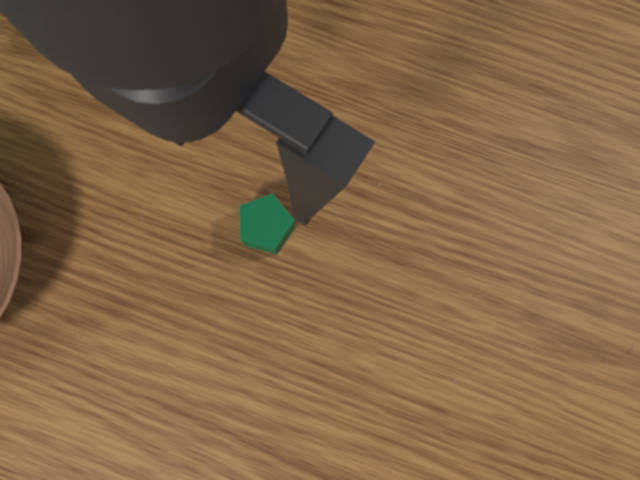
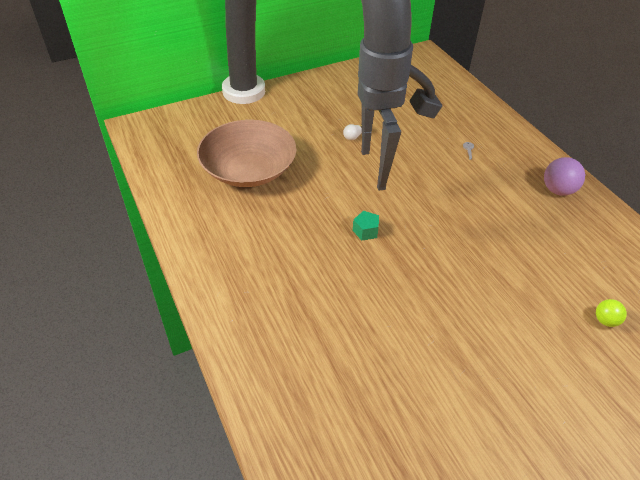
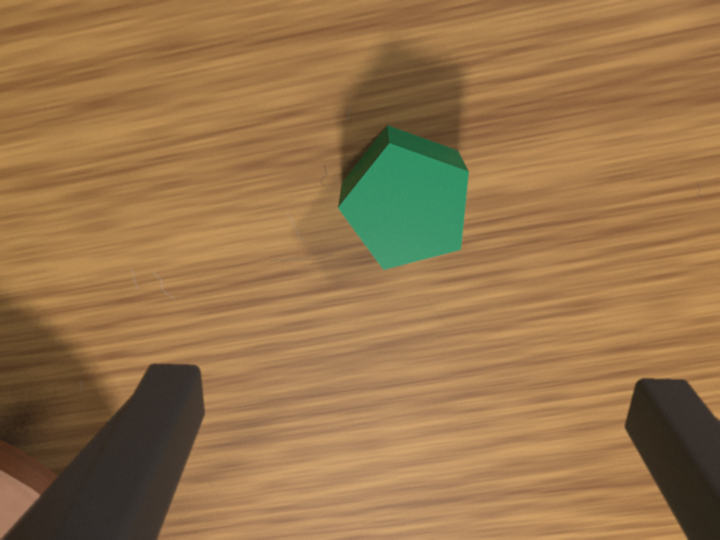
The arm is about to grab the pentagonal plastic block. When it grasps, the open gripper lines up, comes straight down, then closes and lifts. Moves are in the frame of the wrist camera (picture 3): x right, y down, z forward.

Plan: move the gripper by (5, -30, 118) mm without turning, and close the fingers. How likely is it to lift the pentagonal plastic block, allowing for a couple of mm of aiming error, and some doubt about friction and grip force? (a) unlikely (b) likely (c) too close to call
a

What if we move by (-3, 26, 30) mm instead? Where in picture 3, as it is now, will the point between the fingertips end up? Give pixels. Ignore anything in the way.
(388, 485)

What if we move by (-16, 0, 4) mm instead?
(325, 392)

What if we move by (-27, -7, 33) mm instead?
(282, 338)

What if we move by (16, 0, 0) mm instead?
(508, 397)
